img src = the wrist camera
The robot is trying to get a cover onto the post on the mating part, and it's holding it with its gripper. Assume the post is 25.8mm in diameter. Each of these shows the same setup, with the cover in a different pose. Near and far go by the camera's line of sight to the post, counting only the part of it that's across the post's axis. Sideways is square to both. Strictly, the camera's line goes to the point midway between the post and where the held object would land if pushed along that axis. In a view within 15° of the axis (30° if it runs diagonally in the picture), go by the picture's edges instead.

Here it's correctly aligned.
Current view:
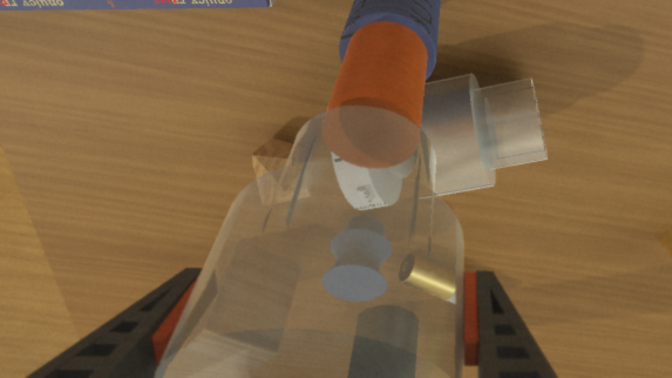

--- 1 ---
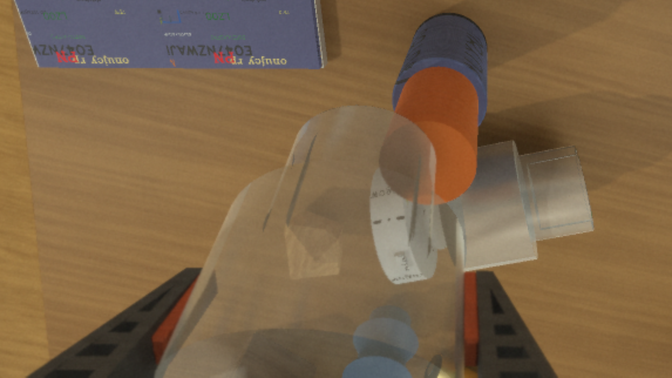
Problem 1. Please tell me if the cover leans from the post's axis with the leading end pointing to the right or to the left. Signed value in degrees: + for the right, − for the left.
-6

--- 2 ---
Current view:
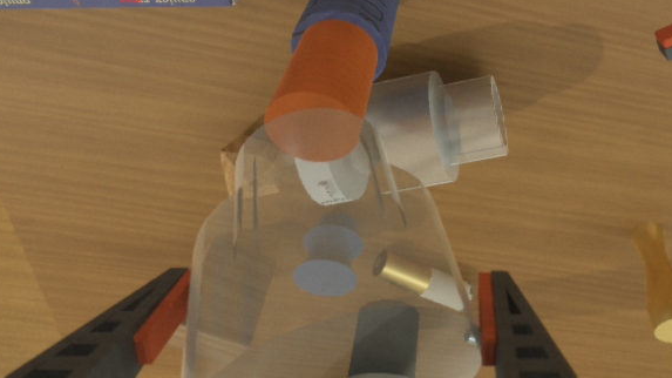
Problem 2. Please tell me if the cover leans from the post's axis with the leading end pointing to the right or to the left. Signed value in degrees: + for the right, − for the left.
-17
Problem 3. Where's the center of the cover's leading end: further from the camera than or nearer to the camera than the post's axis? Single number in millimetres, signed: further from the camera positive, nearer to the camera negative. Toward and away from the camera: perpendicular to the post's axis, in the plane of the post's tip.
-3.2

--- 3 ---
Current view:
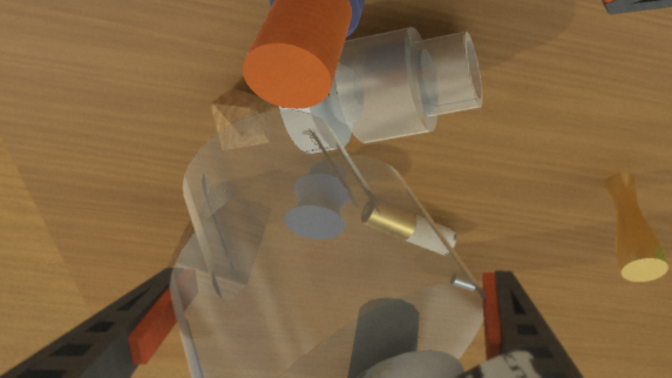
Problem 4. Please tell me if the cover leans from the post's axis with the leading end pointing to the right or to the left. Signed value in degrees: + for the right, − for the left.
-30
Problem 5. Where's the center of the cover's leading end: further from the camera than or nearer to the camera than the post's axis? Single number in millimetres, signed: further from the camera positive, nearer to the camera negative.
-5.4

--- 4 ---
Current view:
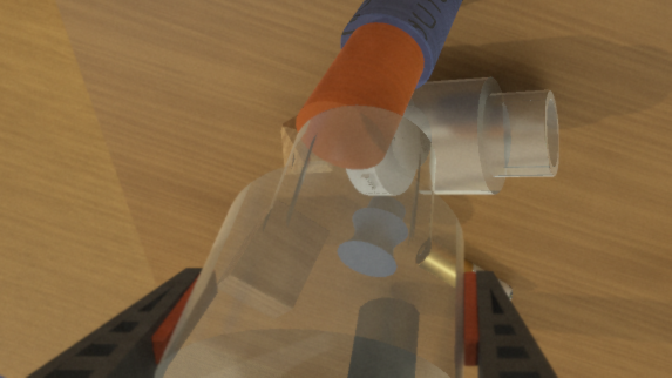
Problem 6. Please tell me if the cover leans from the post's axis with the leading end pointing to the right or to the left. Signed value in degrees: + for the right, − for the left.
-10
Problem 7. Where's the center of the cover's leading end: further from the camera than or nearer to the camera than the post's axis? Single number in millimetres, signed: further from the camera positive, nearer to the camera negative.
-7.0

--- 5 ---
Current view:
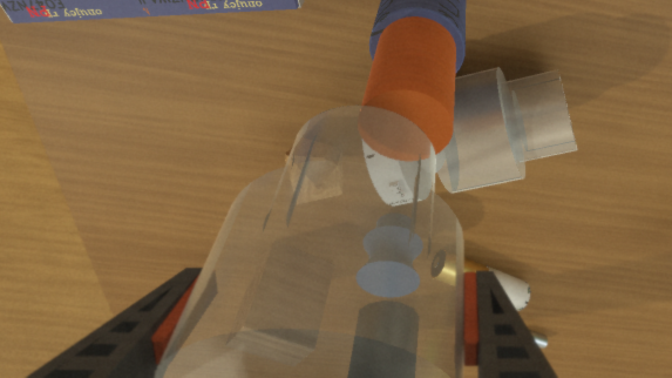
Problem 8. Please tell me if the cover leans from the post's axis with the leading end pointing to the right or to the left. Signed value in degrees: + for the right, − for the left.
-1
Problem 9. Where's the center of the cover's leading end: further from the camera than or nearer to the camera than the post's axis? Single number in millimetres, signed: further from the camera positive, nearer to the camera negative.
2.2

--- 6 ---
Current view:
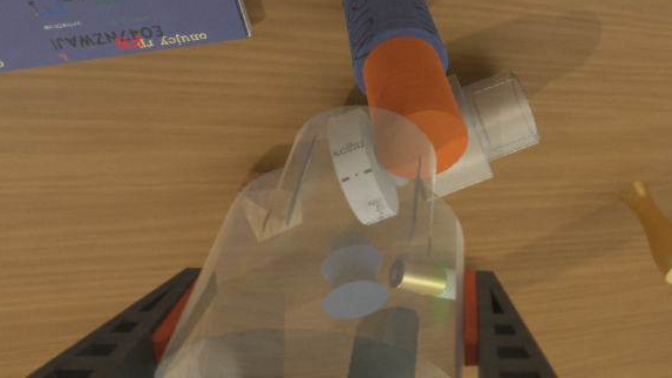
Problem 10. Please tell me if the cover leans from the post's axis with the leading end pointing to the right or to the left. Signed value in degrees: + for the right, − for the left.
14
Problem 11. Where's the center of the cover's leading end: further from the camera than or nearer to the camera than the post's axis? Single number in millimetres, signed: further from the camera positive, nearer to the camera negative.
-8.0
